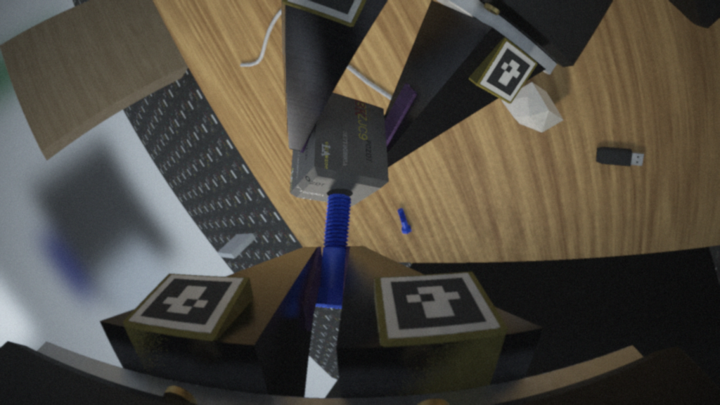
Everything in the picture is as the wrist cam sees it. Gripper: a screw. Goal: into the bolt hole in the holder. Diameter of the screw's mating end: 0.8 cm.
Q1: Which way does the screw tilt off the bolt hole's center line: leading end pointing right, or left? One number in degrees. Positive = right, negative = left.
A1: 5.0
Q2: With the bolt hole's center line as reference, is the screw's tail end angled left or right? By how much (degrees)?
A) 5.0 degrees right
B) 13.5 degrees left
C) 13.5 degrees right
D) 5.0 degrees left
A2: D
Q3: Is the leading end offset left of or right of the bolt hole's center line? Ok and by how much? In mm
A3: 0.0 mm
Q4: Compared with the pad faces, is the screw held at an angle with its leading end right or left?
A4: Right
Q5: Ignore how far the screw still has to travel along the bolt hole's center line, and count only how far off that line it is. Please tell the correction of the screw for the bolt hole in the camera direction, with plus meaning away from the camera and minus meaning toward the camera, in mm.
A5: +2.3 mm
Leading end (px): [339, 197]
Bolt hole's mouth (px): [339, 193]
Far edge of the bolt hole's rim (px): [339, 198]
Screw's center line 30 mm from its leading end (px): [331, 289]
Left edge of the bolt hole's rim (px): [326, 193]
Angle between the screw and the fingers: 53.4 degrees
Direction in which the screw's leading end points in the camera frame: [0.06, -0.94, 0.34]
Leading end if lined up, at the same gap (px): [339, 200]
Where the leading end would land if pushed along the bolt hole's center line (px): [339, 191]
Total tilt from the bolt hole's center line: 5.0 degrees
